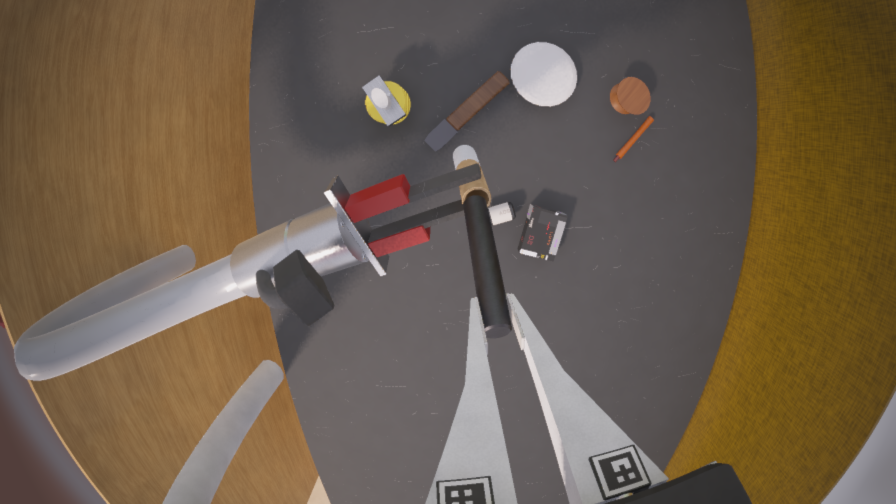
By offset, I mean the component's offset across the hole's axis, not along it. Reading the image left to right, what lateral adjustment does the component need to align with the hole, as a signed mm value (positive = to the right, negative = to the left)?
+2 mm
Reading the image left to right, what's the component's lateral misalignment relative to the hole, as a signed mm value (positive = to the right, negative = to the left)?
-2 mm
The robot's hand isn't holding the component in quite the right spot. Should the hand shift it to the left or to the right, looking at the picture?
It should shift it to the right.
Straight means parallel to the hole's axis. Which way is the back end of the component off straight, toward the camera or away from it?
Away from the camera, by 12.9°.
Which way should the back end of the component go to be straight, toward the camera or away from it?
Toward the camera, by 12.9°.
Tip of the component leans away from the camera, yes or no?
No
